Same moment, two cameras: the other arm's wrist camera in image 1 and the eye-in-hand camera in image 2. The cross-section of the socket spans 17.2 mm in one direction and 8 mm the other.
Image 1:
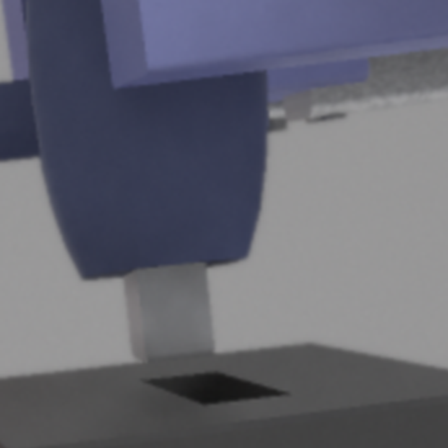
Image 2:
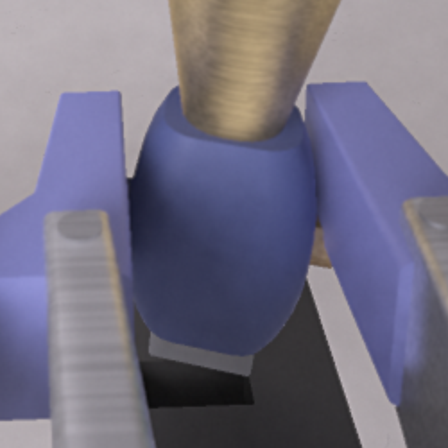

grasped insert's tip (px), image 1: [170, 357]
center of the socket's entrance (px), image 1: [210, 386]
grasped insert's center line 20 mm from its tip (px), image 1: [146, 137]
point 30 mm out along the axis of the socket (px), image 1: [188, 48]
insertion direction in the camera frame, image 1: [0.08, 0.99, 0.12]
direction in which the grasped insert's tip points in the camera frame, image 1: [0.11, 0.99, 0.03]
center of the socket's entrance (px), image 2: [192, 382]
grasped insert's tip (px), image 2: [200, 350]
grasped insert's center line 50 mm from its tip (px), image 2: [240, 59]
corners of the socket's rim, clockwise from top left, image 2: [133, 361], [245, 357], [254, 404], [135, 409]
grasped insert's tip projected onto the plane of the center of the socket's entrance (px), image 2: [200, 364]
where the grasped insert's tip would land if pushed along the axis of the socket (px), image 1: [173, 388]

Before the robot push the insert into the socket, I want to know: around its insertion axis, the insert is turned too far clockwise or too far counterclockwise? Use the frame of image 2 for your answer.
Too far clockwise

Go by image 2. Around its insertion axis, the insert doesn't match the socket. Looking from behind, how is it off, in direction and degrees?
Clockwise by 12.3°

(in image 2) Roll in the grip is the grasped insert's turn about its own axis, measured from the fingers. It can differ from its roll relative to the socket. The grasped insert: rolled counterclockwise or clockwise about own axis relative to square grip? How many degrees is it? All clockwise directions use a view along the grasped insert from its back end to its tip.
clockwise, 12.3°

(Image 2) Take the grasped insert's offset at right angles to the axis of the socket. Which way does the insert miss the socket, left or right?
right

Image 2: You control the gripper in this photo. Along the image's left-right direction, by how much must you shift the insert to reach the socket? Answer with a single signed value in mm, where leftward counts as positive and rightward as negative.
+1.2 mm

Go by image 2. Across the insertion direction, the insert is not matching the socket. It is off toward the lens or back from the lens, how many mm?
Back from the lens, 3.2 mm.

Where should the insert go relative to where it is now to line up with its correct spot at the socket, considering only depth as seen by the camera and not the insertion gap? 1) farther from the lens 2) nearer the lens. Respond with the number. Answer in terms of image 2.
2

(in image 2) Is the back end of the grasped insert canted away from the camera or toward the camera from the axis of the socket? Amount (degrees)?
away, 1.1°

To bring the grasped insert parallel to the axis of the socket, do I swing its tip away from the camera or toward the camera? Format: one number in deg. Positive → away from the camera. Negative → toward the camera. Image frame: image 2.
1.1
